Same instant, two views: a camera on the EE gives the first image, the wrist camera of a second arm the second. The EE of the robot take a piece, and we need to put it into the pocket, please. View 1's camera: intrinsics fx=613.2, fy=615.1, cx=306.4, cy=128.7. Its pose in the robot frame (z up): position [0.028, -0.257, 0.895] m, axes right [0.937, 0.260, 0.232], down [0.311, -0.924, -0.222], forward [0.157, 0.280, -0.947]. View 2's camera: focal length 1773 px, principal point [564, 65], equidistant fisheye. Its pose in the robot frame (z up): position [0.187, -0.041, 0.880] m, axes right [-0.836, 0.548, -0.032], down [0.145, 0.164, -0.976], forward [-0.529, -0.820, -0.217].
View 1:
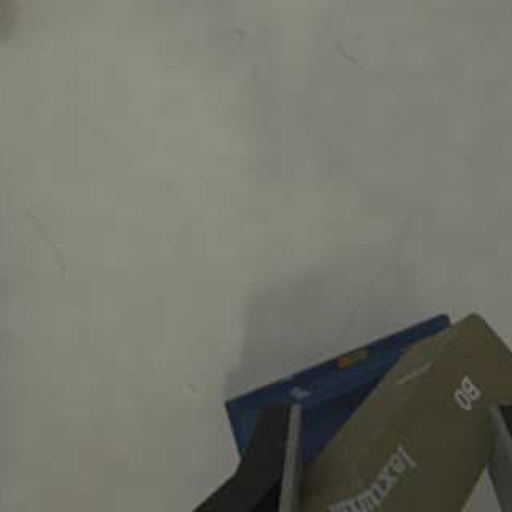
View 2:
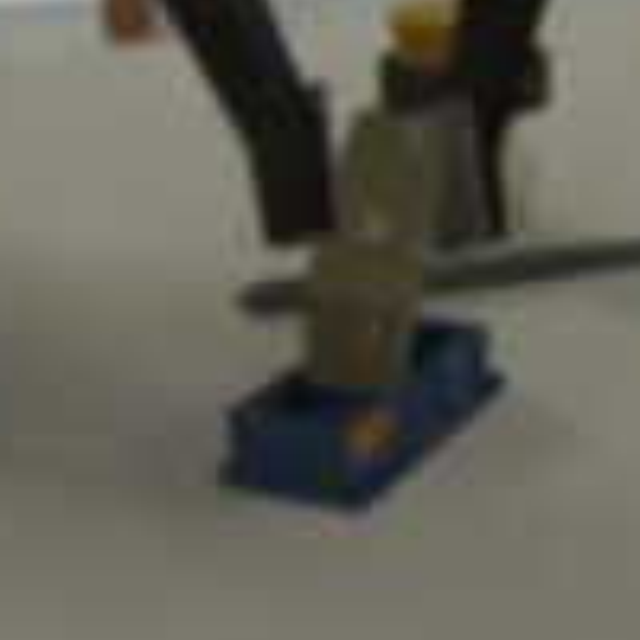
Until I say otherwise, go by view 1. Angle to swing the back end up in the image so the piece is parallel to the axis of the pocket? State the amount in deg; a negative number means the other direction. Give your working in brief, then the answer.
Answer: Leading end at [379, 452]
20 mm back along its center line: [454, 417]
If it were straight, that would be at [429, 492]
The difference has a component of 66.4 px up in the image
At about 7.72 px/mm, that's 66.4 / 7.72 = 8.6 mm
Its back end leans asin(8.6 / 20) = 25° that way, so its leading end points down in the image
Final answer: -25
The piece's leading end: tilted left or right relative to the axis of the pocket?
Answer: Left
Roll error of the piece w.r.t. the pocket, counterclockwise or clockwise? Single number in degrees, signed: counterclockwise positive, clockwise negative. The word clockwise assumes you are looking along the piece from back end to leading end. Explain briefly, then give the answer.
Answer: Across its leading end, its midline runs from [350, 415] to [408, 490]
Matched to the pocket, that would run from [358, 409] to [400, 498]
So it's rolled about 17° counterclockwise
Final answer: +17
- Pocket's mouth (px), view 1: [378, 431]
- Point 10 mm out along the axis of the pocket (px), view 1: [398, 445]
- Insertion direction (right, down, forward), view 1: [-0.23, 0.22, 0.95]
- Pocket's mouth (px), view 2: [362, 366]
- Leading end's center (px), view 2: [373, 291]
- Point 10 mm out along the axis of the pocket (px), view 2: [358, 305]
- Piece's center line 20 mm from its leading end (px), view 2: [377, 204]
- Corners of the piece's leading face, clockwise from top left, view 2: [353, 192], [441, 207], [397, 399], [300, 382]
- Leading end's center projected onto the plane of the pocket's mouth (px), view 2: [378, 357]
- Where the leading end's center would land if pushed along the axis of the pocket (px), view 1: [358, 435]
